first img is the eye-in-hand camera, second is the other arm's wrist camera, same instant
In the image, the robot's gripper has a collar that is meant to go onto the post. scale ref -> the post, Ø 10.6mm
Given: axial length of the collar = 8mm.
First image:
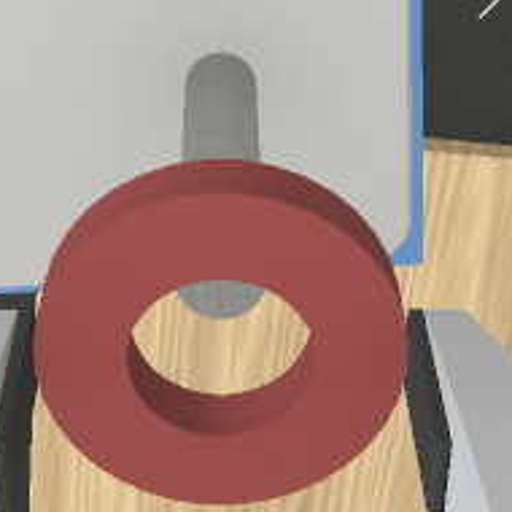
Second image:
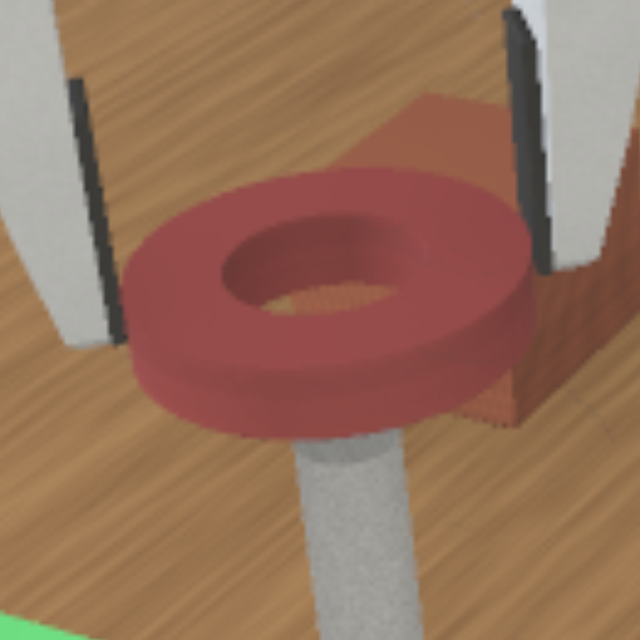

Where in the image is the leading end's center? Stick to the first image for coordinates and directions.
(221, 320)
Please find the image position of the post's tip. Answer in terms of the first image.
(220, 280)
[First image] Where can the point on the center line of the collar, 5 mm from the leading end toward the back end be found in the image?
(220, 346)
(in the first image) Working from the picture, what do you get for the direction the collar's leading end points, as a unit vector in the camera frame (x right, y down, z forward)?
[0.00, -0.58, 0.82]
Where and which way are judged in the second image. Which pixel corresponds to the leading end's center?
(333, 334)
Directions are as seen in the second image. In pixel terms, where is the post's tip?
(346, 436)
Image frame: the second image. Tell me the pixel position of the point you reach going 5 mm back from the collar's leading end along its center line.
(327, 288)
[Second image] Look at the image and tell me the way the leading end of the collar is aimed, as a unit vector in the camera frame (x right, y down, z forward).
[0.12, 0.82, 0.56]
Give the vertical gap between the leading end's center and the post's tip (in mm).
10.8 mm
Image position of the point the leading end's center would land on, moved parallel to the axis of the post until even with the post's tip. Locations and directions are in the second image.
(345, 429)
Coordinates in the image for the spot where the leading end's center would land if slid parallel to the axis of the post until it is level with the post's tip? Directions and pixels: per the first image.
(220, 270)
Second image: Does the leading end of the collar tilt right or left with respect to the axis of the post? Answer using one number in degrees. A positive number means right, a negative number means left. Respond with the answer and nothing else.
0
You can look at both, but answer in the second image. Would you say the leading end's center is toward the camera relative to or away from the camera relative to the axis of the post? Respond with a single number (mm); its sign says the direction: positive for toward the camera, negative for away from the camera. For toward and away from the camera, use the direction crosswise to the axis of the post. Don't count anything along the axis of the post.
-1.4
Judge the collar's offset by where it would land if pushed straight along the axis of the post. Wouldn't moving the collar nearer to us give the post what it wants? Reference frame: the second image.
Yes
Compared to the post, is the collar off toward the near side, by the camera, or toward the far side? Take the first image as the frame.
Toward the near side, 1.4 mm.
